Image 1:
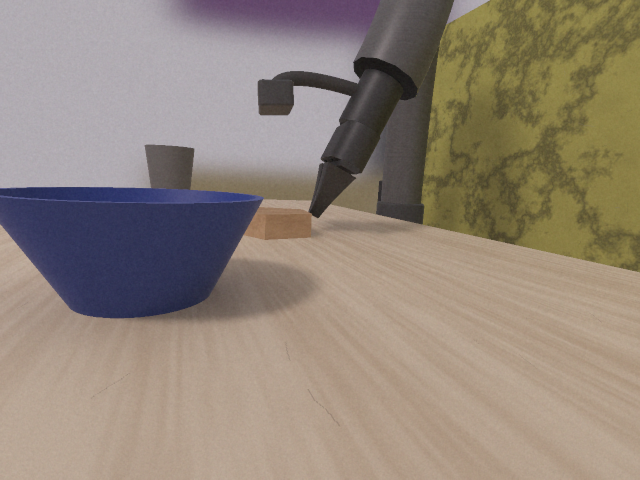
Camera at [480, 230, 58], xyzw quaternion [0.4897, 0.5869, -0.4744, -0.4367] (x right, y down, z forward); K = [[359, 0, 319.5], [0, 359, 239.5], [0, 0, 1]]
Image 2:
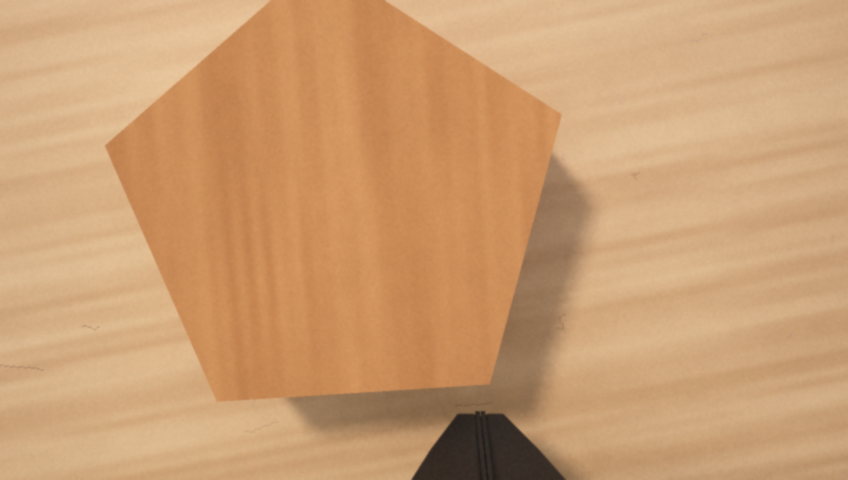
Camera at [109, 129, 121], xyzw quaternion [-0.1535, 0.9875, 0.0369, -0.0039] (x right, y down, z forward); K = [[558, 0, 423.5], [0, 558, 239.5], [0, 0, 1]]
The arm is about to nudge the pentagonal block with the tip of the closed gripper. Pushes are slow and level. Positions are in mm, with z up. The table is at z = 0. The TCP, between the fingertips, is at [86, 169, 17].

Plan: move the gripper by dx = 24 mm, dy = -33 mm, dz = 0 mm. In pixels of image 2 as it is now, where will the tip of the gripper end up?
[409, 231]

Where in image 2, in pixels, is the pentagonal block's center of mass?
[347, 204]

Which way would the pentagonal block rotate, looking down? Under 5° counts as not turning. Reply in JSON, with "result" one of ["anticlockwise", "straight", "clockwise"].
{"result": "anticlockwise"}

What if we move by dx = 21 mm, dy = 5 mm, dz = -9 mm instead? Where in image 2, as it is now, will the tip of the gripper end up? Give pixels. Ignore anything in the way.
[370, 404]

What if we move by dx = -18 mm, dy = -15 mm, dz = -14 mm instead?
[572, 367]
